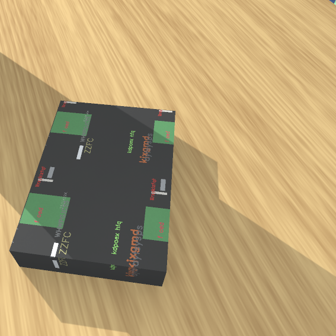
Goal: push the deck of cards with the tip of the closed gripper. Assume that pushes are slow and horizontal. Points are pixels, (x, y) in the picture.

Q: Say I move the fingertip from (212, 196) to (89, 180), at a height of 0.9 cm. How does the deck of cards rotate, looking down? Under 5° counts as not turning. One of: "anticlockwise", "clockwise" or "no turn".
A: no turn
